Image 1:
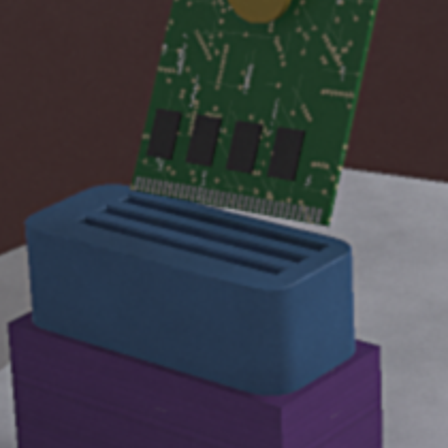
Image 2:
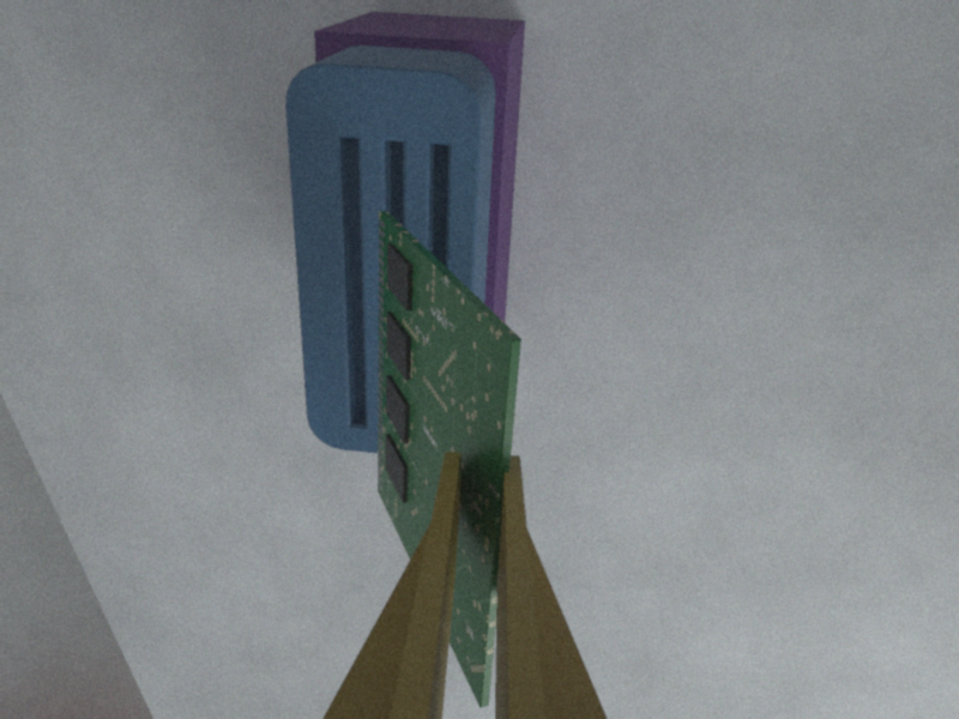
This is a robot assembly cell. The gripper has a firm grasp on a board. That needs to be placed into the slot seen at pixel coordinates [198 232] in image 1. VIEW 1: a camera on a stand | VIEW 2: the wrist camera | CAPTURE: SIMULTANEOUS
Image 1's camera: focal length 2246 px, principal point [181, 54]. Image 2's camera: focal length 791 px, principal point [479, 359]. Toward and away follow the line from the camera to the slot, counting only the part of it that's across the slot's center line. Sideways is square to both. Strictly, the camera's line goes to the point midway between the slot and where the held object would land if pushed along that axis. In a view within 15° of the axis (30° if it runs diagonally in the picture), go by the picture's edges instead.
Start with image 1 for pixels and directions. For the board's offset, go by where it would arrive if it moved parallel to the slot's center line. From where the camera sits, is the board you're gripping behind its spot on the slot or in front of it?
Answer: In front
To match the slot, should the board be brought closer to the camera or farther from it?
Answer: Farther
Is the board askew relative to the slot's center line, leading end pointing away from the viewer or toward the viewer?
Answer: toward
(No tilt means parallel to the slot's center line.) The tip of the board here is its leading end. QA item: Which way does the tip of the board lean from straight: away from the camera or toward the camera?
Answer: The tip leans 24° toward the camera.
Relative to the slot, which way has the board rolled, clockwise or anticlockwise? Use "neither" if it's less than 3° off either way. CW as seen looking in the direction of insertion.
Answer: neither
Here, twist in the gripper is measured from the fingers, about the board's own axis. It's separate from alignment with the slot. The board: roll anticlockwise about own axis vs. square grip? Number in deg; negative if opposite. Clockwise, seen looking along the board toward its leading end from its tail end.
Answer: -1
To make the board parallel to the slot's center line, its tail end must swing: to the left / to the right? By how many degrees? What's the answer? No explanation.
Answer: 15° left
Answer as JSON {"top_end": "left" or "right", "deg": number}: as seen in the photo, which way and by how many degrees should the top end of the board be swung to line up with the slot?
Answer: {"top_end": "left", "deg": 15}
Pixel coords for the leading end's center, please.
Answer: [226, 207]
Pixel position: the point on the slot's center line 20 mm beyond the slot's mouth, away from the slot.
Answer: [195, 163]
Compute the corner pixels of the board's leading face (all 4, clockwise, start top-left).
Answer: [133, 190], [322, 225], [325, 226], [137, 191]
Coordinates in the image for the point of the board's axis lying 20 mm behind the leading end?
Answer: [242, 134]
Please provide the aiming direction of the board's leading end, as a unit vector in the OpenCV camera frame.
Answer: [-0.22, 0.97, -0.11]
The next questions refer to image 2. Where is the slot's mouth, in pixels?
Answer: [394, 299]
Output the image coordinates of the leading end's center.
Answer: [381, 361]
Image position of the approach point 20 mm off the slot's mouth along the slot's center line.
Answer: [373, 339]
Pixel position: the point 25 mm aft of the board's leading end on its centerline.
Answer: [416, 416]
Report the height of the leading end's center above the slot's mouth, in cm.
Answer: 1.0
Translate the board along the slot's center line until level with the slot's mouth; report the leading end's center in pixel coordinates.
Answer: [391, 342]
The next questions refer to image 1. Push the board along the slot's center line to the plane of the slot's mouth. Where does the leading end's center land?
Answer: [227, 241]
